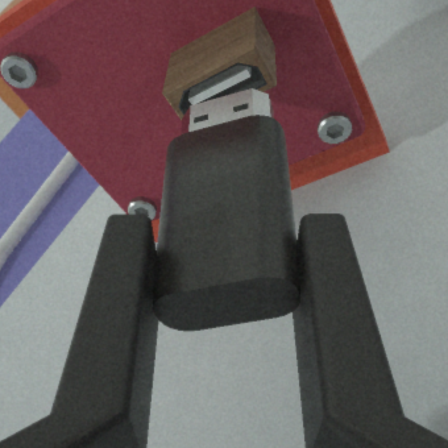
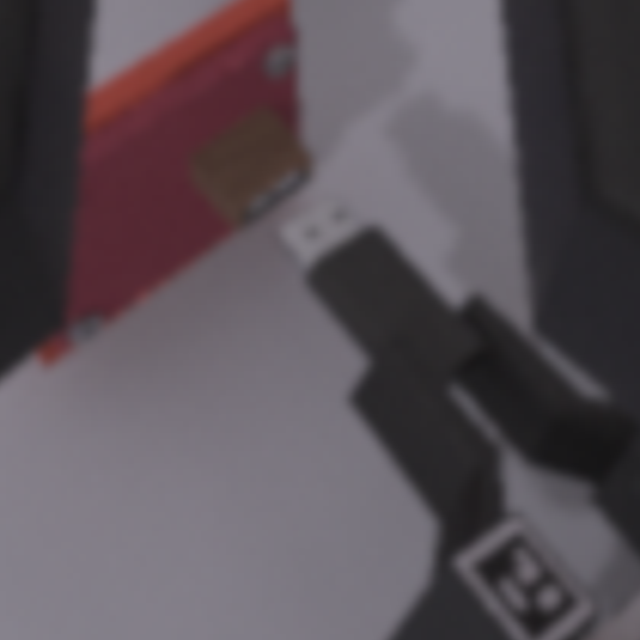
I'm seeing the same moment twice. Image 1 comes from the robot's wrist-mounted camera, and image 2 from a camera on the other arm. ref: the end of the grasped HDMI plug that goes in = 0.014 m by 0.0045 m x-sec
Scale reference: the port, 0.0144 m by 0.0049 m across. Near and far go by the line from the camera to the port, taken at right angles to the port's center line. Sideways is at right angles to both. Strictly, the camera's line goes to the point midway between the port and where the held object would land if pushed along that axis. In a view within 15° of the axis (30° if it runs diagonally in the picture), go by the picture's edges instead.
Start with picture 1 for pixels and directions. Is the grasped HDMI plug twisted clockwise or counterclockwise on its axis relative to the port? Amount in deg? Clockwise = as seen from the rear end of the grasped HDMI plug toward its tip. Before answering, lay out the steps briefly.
Across its tip, its midline runs from [183, 119] to [269, 95]
Matched to the port, that would run from [187, 126] to [266, 88]
So it's rolled about 12° clockwise
=> 12 degrees clockwise
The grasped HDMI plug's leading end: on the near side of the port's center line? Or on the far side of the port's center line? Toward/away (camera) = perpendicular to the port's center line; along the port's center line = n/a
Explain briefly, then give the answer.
Picture 1: tip at [225, 108], port at [218, 90]
Picture 2: tip at [307, 214], port at [277, 194]
Let g be the gap along the axis, d the offset away from picture 1's camera, and s the offset to the right in picture 1
s ≈ 1.3 mm
In picture 1 it looks 2.5 mm out along the axis: 0.5 g + 0.86 d - 0.01 s = 2.5
In picture 2 it looks 6.2 mm out along the axis: 0.9 g + 0.26 d + 0.35 s = 6.2
Solving: g = 6.7 mm, d = -0.9 mm
=> near side
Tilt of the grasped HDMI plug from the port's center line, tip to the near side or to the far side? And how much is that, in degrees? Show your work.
Tip at [225, 108]
30 mm back along its center line: [225, 258]
If it were straight, that would be at [215, 247]
The difference has a component of 10.8 px to the far side
At about 5.74 px/mm, that's 10.8 / 5.74 = 1.9 mm
Its rear end leans asin(1.9 / 30) = 4° that way, so its tip points to the near side
=> 4 degrees to the near side
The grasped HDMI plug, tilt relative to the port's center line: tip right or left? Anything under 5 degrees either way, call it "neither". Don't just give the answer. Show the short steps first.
Tip at [225, 108]
30 mm back along its center line: [225, 258]
If it were straight, that would be at [215, 247]
The difference has a component of 10.8 px right
At about 8.41 px/mm, that's 10.8 / 8.41 = 1.3 mm
Its rear end leans asin(1.3 / 30) = 2° that way, so its tip points left
=> neither
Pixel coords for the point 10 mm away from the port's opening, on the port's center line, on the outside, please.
[215, 125]
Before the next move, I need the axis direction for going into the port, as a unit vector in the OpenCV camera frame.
[0.06, -0.74, 0.67]
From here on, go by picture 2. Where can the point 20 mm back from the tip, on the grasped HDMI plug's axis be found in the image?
[382, 300]
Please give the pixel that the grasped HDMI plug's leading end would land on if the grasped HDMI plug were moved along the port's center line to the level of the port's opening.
[284, 189]
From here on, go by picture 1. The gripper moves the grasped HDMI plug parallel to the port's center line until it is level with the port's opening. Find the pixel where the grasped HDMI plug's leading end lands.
[226, 85]
